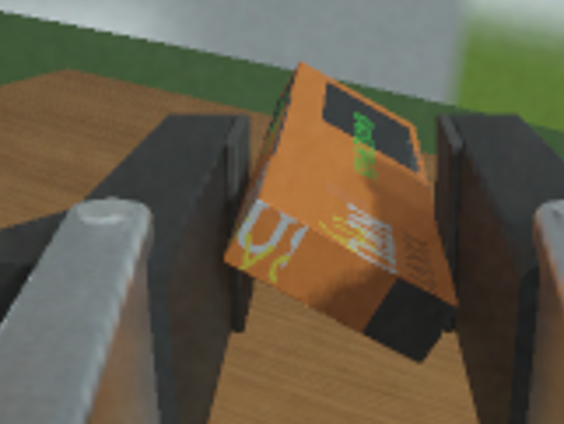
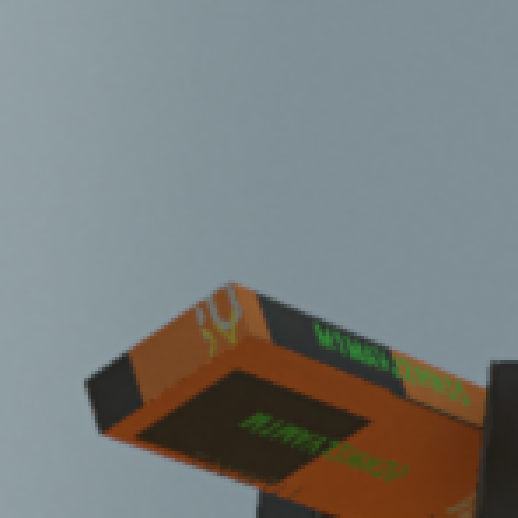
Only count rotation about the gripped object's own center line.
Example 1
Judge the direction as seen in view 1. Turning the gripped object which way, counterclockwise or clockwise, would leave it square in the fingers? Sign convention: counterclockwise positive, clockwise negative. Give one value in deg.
30
